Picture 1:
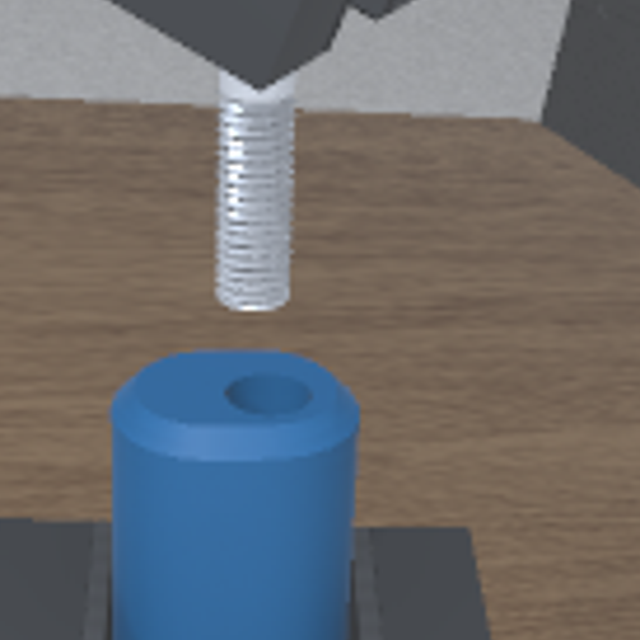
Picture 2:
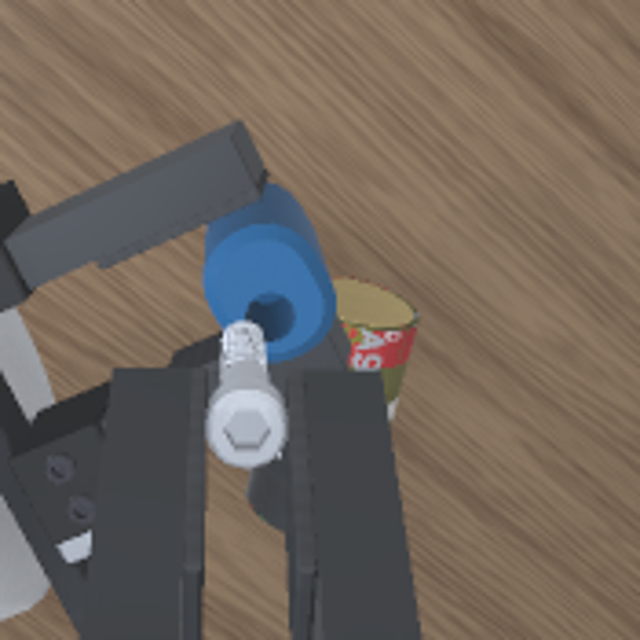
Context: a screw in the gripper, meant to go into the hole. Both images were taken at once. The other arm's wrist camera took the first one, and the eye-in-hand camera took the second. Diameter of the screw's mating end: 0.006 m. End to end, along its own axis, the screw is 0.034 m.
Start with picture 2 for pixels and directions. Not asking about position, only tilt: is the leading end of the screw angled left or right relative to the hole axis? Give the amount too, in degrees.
0°
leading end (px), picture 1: (253, 296)
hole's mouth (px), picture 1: (268, 394)
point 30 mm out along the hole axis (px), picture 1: (279, 47)
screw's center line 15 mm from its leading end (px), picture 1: (256, 115)
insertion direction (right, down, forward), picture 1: [-0.02, 0.92, 0.38]
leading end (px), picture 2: (243, 341)
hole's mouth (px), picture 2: (270, 317)
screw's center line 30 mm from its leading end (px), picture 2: (246, 419)
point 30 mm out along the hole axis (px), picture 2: (279, 387)
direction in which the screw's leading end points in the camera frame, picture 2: [-0.02, -0.14, 0.99]
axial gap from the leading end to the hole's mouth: 11 mm
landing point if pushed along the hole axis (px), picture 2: (241, 318)
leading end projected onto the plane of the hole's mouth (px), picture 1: (249, 416)
